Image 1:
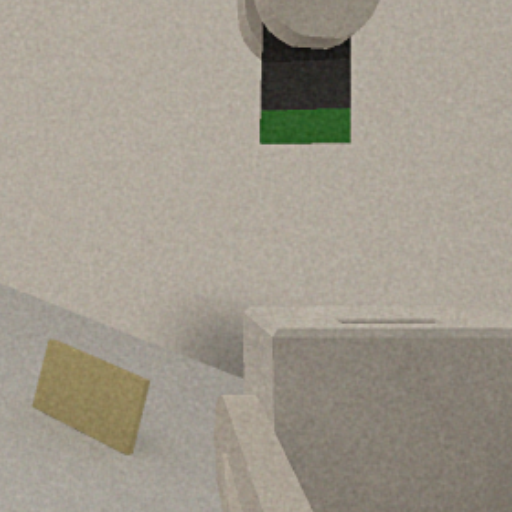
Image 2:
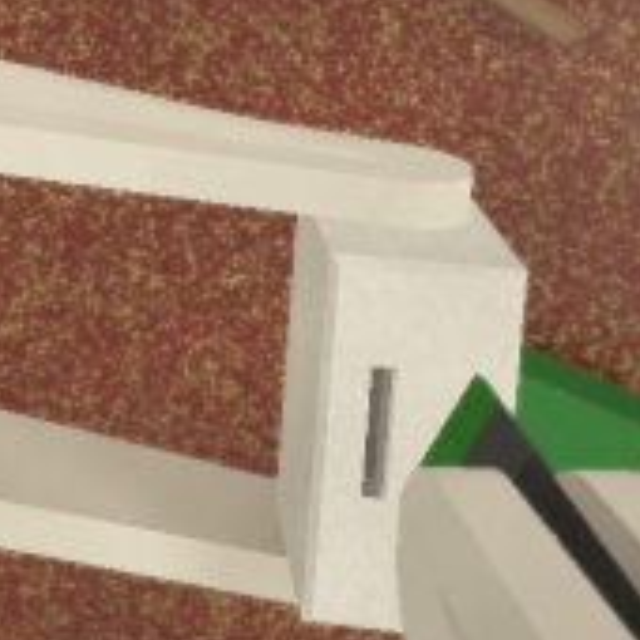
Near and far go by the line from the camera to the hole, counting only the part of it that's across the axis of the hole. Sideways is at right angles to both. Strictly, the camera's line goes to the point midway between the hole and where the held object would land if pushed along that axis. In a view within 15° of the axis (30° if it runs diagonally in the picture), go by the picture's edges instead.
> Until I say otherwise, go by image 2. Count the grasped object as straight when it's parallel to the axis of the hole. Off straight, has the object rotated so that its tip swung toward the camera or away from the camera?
Toward the camera
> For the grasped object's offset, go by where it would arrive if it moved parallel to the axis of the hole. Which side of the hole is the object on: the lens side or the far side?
the lens side
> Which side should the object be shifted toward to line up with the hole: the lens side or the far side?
the far side
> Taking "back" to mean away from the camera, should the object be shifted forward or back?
back
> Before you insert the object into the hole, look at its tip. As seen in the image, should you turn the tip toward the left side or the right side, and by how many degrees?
The right side, 5 degrees
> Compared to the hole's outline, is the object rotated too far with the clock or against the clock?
with
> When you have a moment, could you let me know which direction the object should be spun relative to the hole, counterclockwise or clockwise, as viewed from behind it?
Counterclockwise
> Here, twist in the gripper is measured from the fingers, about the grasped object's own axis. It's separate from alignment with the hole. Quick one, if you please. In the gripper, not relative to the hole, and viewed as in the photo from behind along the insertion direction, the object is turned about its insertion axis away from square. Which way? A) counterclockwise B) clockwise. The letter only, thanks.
B
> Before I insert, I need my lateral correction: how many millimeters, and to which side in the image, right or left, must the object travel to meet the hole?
4.3 mm, left
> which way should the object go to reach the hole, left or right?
left
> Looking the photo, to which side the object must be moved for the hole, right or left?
Left
